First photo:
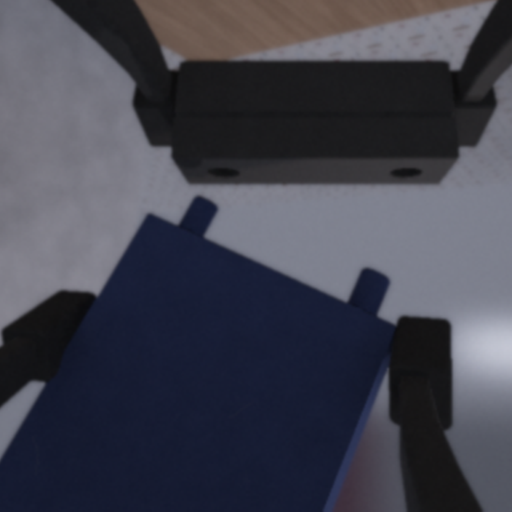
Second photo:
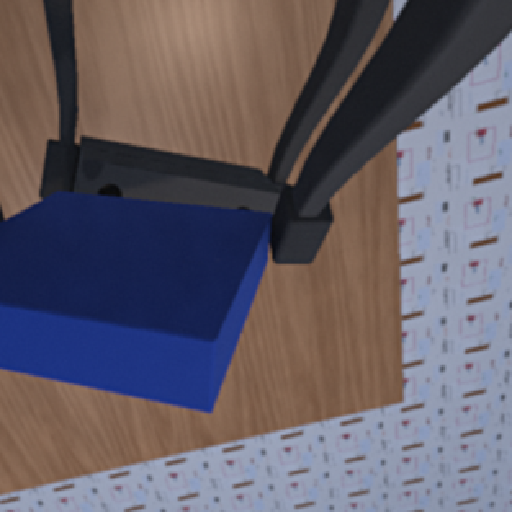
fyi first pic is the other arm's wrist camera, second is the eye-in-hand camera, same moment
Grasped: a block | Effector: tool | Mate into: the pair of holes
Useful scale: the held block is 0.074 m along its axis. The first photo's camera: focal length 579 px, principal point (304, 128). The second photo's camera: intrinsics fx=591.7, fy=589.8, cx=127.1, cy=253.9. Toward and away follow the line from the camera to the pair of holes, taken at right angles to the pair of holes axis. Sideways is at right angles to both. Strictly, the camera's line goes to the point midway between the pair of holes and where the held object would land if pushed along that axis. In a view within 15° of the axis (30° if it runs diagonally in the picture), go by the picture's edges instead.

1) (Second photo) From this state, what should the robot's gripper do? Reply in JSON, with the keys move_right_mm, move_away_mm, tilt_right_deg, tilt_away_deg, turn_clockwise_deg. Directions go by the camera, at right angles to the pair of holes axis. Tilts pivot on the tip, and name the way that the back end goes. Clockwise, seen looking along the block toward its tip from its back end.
{"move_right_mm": 3.4, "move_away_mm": 5.4, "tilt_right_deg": 20, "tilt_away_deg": 16, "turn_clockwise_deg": 13}

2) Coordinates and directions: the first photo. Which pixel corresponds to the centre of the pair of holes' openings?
(314, 173)

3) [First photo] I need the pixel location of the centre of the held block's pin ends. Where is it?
(287, 234)

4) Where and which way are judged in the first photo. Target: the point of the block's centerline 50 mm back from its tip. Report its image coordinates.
(162, 486)

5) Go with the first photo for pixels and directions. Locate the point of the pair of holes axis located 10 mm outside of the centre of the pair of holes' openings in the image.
(314, 217)

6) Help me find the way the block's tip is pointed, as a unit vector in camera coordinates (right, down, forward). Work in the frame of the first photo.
[0.43, -0.83, 0.35]

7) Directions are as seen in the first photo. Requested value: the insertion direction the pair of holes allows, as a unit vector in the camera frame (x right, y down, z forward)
[0.00, -0.93, 0.38]

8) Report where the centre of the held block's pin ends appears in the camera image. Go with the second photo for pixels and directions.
(167, 215)

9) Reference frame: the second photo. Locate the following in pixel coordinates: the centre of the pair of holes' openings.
(177, 206)

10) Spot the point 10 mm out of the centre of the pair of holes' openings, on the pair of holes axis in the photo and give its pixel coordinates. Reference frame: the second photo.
(183, 220)

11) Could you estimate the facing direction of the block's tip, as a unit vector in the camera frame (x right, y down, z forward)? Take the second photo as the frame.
[0.34, -0.34, 0.88]

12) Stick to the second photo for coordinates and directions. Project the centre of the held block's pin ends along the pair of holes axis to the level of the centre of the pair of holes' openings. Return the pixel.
(160, 195)

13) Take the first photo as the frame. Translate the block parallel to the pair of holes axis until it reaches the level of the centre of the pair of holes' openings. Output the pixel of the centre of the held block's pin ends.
(288, 169)

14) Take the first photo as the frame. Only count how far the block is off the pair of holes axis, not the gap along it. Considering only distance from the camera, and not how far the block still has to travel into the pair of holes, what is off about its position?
It is too close to the camera

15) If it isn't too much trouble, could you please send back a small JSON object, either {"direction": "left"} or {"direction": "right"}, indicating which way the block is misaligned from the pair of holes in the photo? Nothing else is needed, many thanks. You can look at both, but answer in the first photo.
{"direction": "left"}

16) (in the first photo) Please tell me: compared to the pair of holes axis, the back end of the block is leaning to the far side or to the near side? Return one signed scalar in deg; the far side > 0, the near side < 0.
-1
